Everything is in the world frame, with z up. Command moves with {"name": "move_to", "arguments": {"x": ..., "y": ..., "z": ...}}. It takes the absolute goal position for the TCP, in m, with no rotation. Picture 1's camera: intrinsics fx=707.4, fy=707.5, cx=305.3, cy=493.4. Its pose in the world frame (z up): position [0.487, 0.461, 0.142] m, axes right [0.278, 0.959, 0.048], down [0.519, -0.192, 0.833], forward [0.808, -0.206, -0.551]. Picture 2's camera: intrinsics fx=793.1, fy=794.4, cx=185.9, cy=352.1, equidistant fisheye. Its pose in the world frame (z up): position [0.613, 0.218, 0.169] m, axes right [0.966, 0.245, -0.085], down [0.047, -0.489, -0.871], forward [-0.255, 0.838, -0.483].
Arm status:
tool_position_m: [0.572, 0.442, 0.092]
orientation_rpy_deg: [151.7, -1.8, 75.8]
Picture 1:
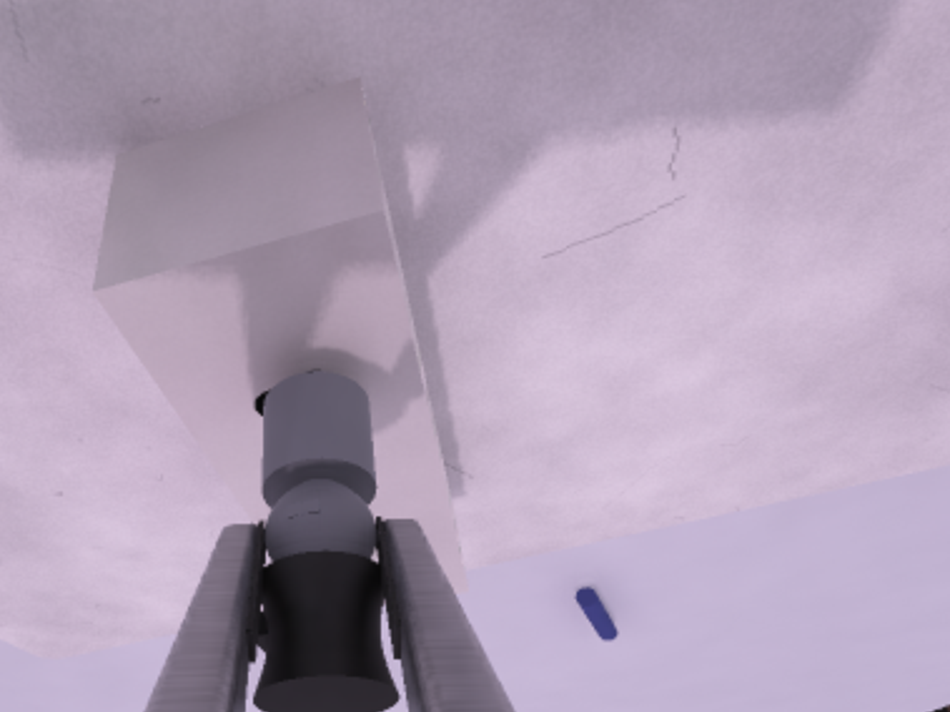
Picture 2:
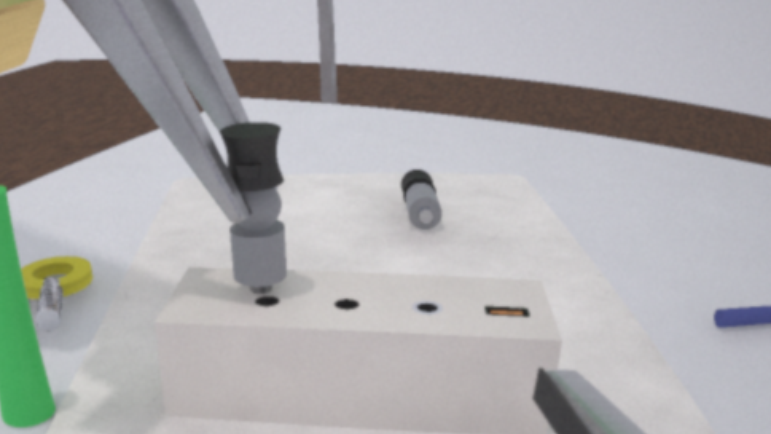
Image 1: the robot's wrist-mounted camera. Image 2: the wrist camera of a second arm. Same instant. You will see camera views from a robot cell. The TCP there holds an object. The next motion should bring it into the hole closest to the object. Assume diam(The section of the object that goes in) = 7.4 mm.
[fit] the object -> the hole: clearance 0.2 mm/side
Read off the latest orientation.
[151.7, -1.8, 75.8]
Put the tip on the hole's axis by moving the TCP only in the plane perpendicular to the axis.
{"name": "move_to", "arguments": {"x": 0.575, "y": 0.434, "z": 0.092}}
